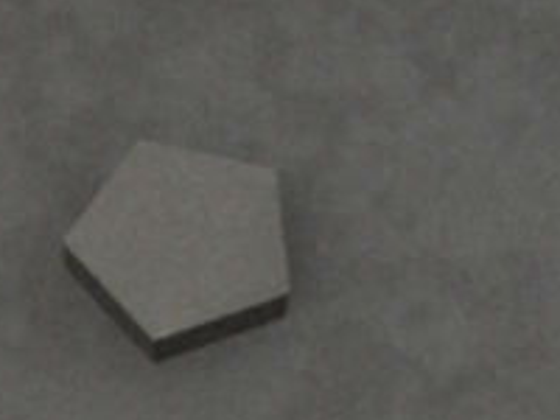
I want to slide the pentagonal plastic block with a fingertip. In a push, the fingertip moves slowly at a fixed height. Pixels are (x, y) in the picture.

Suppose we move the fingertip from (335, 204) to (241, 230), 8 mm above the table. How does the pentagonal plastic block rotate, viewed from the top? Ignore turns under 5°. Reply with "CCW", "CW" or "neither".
neither
